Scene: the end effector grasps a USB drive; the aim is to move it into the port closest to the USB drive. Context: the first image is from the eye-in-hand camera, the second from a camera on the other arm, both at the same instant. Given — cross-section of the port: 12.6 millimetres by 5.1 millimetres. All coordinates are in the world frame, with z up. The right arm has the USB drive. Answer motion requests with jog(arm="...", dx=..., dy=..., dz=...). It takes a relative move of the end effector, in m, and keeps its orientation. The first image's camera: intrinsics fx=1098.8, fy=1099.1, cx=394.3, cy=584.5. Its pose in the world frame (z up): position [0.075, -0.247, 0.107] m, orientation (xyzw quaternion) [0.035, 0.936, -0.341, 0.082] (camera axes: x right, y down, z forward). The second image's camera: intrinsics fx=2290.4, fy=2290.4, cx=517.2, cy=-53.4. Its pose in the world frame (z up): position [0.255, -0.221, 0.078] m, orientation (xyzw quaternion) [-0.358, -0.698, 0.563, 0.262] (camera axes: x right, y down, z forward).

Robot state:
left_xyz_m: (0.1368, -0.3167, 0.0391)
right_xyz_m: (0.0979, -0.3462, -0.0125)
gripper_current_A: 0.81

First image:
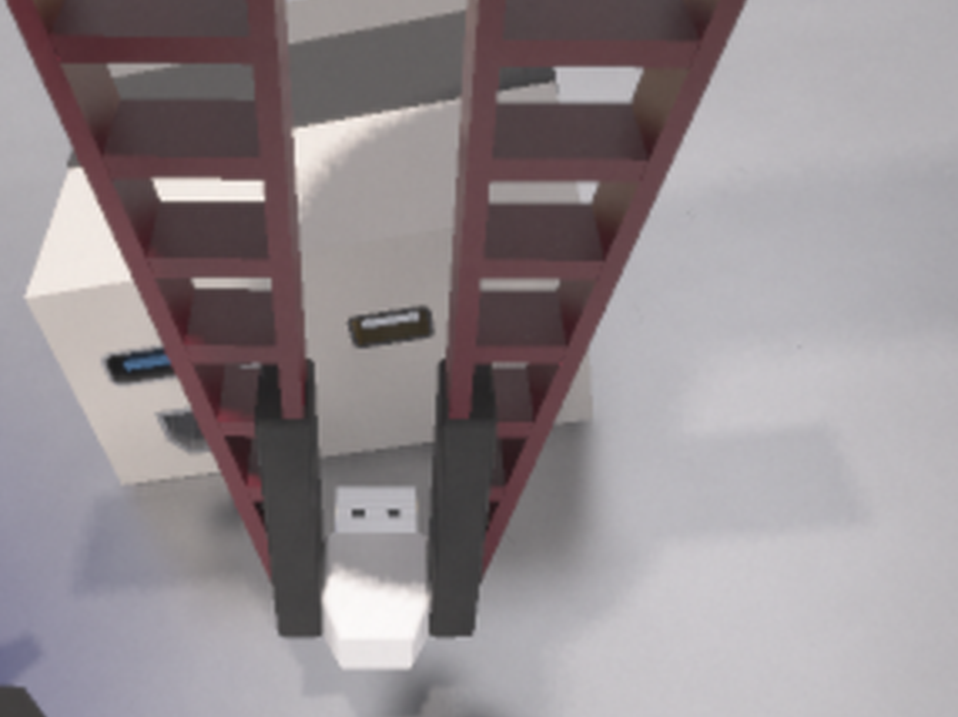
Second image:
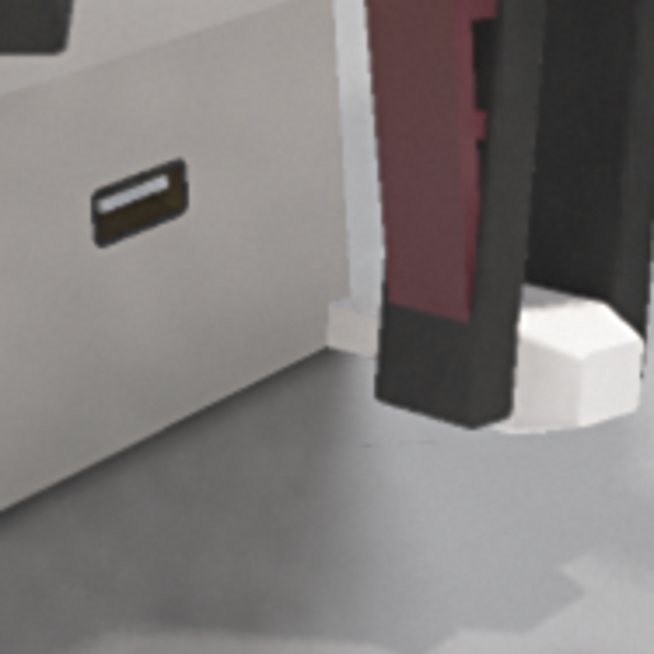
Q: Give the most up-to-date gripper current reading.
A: 0.81 A

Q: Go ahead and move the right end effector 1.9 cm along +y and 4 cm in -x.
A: jog(arm="right", dx=-0.0400, dy=0.0190, dz=0.0000)
